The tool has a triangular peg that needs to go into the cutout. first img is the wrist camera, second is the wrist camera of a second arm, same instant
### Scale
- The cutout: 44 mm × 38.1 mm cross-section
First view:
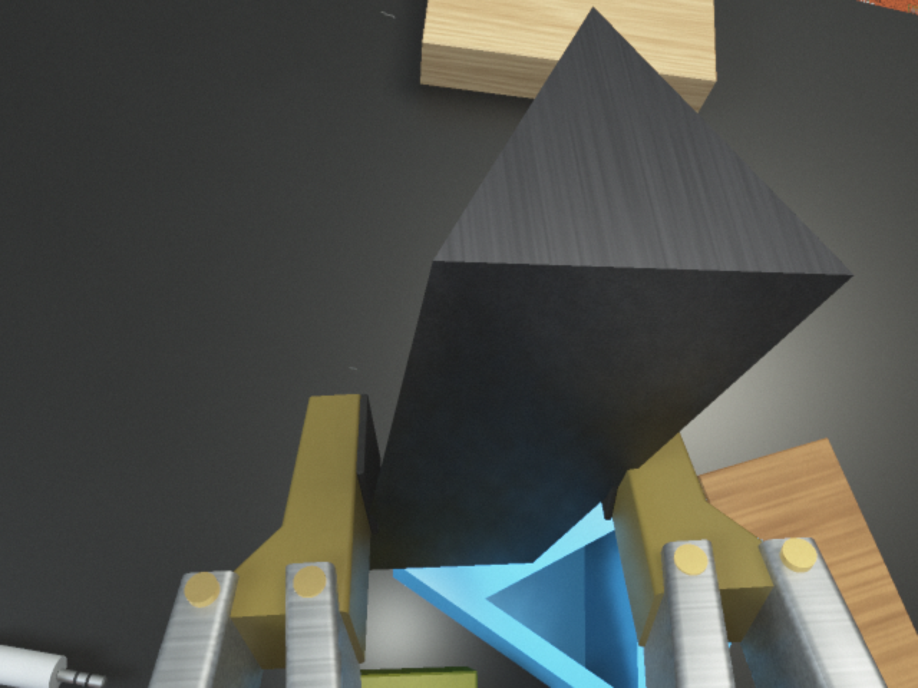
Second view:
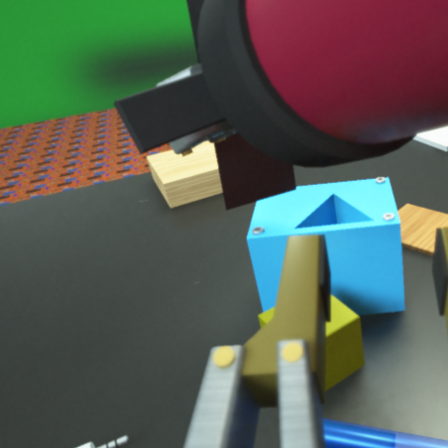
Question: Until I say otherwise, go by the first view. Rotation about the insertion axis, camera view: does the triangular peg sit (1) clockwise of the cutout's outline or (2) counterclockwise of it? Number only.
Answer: 2
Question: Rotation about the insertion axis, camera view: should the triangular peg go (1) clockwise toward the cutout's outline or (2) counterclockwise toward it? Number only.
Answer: 1
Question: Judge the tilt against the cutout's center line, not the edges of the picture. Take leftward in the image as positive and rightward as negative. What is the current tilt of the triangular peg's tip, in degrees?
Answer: 5°
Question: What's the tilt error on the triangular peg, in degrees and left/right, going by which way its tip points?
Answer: 5° left
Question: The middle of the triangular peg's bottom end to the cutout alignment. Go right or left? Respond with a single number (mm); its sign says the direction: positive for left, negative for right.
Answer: -37.0
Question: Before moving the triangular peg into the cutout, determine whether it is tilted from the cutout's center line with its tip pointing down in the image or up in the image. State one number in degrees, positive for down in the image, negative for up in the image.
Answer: 8
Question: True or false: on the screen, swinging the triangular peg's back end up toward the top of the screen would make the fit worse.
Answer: True
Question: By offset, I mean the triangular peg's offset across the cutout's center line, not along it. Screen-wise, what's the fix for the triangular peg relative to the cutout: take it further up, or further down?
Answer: Take it further down on the screen.
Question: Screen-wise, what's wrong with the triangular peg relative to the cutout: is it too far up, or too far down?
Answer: It's too far up on the screen.
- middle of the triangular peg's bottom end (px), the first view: (442, 515)
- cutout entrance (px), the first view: (586, 605)
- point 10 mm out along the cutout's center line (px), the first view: (596, 603)
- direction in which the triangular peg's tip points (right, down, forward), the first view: [-0.17, 0.47, 0.86]
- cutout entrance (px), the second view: (333, 213)
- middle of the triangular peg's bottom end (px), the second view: (252, 195)
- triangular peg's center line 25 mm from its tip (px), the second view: (244, 149)
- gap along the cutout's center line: 18.2 mm
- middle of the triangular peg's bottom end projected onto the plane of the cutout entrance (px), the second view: (258, 225)
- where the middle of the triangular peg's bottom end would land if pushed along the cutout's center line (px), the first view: (438, 525)
